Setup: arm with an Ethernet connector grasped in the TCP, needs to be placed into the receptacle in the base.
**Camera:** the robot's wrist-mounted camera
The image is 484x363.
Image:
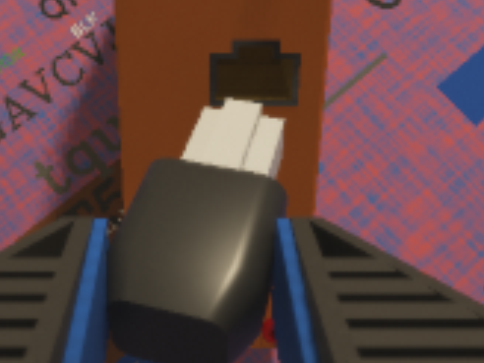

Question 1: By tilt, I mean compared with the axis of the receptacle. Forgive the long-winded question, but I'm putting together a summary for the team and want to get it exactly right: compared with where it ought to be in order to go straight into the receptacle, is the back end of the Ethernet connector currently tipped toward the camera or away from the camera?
Away
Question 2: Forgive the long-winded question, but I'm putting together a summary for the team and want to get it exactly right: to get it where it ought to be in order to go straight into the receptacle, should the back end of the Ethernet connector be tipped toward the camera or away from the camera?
Toward
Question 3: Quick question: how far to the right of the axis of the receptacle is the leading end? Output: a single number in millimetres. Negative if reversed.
-3
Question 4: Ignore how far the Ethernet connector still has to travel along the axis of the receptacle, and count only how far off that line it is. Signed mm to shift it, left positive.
-3 mm
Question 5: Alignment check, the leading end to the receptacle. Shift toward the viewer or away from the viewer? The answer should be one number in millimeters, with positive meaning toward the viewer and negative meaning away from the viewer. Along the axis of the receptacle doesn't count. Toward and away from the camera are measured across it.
3
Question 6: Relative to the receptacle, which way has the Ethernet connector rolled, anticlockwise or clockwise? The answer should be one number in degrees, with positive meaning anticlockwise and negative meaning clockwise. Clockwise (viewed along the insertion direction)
0
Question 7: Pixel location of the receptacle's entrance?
(254, 79)
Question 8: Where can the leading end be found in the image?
(244, 130)
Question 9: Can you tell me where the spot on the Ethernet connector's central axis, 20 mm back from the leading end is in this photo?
(207, 230)
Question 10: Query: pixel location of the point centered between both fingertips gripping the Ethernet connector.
(191, 265)
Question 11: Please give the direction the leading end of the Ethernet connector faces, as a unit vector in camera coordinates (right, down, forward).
[0.28, -0.59, 0.75]
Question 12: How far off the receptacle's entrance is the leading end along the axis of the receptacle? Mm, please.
11 mm
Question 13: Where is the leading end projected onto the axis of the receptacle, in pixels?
(260, 108)
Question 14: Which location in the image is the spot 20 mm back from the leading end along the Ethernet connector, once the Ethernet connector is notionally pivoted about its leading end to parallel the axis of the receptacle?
(255, 205)
